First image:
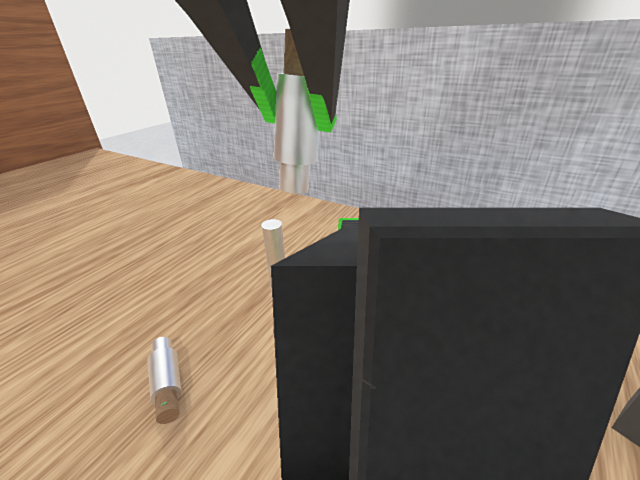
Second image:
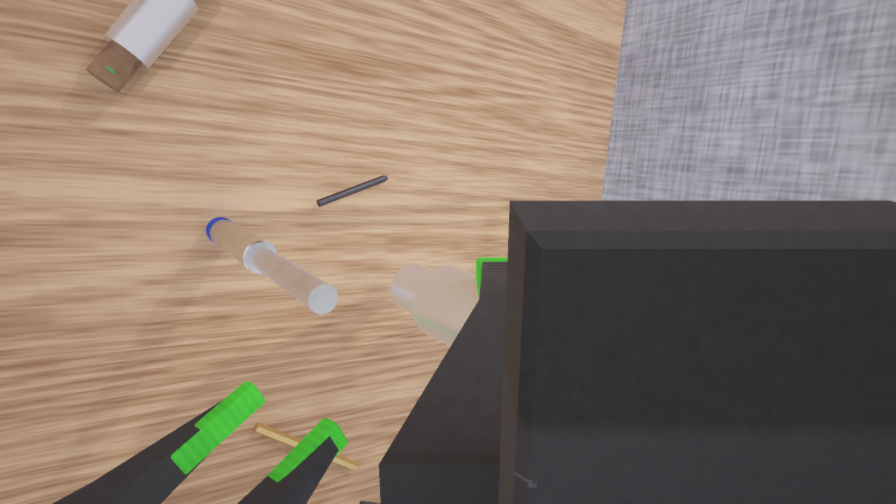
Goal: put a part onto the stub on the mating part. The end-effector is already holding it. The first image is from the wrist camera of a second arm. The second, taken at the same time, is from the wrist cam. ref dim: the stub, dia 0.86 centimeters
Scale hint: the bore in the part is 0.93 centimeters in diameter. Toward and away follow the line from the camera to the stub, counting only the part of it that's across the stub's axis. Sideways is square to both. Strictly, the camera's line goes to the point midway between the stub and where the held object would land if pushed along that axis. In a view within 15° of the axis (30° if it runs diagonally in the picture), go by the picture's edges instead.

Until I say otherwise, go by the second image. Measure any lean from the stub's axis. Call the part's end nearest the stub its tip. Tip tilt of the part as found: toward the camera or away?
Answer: As found, the tip is tilted 8° toward the camera.
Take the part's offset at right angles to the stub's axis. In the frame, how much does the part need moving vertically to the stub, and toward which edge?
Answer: 14.8 mm, toward the bottom edge
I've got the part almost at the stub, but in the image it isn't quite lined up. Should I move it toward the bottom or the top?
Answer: bottom
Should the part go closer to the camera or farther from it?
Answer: Closer
